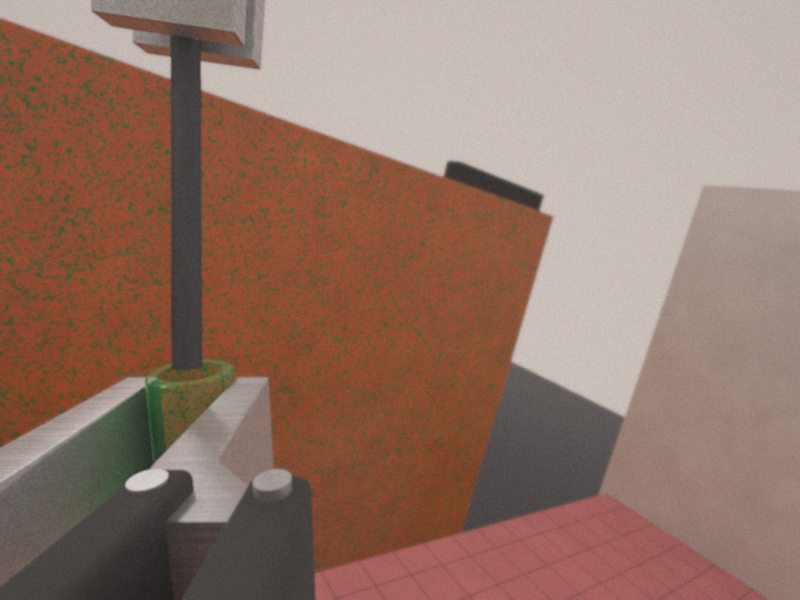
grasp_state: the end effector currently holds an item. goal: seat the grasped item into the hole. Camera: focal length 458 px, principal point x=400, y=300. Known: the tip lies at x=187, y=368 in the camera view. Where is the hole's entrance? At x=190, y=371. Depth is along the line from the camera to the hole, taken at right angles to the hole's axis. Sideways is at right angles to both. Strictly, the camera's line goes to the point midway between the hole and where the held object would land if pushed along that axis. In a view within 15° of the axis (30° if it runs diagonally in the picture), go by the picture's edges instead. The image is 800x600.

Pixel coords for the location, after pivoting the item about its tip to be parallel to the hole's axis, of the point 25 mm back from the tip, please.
x=175, y=233
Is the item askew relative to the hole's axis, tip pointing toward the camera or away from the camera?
toward
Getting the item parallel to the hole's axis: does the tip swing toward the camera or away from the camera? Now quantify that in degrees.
away, 11°
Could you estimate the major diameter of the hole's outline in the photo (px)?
65 px
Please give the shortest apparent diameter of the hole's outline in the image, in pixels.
18 px
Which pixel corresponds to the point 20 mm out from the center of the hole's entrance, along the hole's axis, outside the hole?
x=182, y=276
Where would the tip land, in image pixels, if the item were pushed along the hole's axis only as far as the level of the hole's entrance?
x=188, y=388
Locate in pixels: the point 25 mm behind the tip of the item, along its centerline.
x=186, y=235
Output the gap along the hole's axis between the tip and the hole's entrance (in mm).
3.9 mm
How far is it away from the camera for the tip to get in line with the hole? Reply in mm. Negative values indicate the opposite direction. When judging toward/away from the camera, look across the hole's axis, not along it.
10.3
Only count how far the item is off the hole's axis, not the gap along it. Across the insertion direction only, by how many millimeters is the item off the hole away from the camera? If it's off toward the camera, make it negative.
-10.3 mm
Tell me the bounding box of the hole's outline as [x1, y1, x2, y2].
[157, 362, 222, 381]
